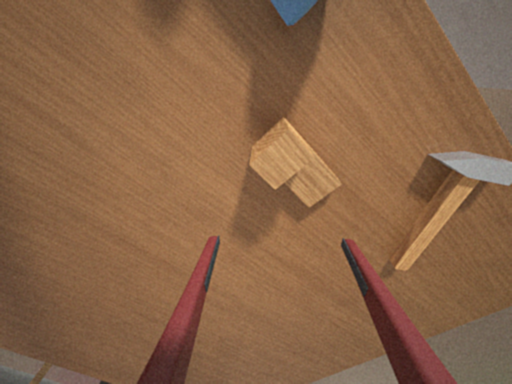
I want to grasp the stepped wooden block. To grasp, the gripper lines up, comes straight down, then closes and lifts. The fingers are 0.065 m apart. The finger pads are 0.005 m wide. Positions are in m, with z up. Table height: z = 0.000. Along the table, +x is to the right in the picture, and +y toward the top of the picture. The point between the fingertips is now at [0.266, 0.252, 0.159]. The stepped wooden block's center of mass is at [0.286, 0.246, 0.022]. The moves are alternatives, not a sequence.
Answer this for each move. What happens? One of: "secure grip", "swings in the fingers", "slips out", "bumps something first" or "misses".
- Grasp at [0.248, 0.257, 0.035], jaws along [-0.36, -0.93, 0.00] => slips out
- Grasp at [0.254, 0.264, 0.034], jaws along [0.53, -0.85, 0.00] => bumps something first
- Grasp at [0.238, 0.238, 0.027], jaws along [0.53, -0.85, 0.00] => misses
